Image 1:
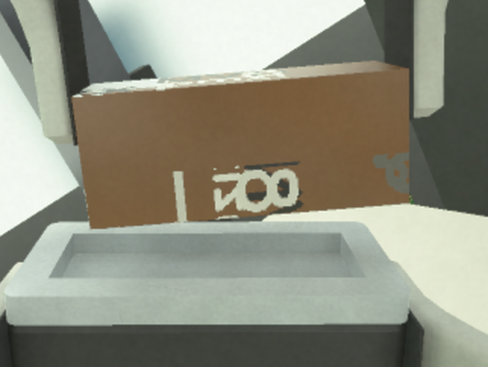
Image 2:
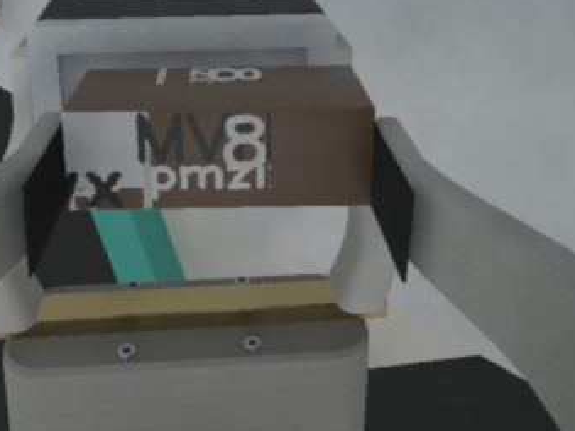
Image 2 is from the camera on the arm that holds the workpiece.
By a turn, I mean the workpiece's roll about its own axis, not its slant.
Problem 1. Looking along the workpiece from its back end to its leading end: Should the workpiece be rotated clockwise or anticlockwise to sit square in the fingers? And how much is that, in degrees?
Clockwise, 2 degrees
